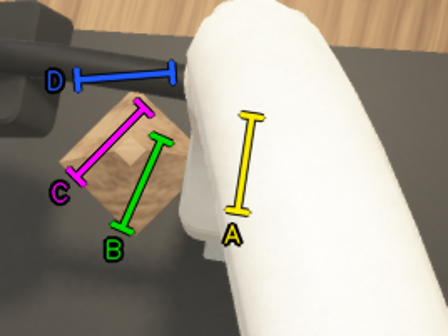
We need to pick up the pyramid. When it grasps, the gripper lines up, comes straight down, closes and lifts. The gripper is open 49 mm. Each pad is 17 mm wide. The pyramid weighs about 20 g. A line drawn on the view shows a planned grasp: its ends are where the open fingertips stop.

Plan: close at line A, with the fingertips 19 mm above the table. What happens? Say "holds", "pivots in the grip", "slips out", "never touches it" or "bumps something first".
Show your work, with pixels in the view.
Open fingertips: (237, 211) and (252, 116)
Way in: clear.
Between the pads: nothing. They close 33 mm to the side of it.
Answer: never touches it
